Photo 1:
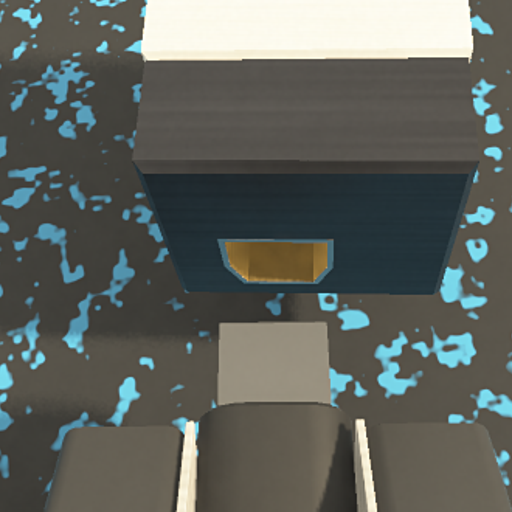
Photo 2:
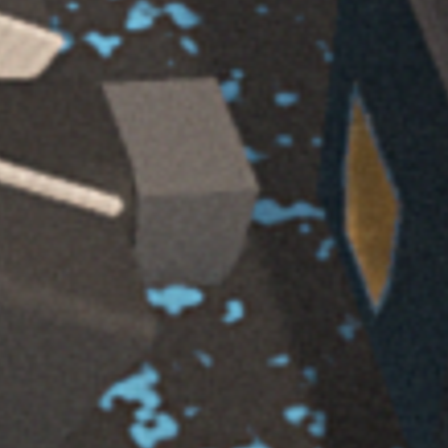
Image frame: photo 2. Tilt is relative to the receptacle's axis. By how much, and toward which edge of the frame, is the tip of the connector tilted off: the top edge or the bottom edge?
3.0° toward the bottom edge

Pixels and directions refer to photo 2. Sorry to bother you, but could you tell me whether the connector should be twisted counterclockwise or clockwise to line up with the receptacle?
Counterclockwise

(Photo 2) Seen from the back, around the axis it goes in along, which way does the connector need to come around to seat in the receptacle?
Counterclockwise

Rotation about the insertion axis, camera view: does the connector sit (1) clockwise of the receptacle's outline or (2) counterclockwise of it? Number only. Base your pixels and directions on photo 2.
1

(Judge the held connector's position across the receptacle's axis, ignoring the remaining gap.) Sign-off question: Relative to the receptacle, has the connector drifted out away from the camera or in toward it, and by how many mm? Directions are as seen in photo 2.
In toward the camera, 3.0 mm

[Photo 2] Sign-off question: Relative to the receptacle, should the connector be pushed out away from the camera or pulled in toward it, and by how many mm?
Out away from the camera, 3.0 mm

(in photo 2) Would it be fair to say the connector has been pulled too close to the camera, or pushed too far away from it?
pulled

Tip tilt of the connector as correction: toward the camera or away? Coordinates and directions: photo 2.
As correction, the tip should be tilted 7.3° toward the camera.

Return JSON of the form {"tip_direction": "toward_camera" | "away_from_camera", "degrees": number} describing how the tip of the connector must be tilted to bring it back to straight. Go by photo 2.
{"tip_direction": "toward_camera", "degrees": 7.3}

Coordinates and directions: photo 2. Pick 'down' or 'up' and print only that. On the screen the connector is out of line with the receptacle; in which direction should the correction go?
down
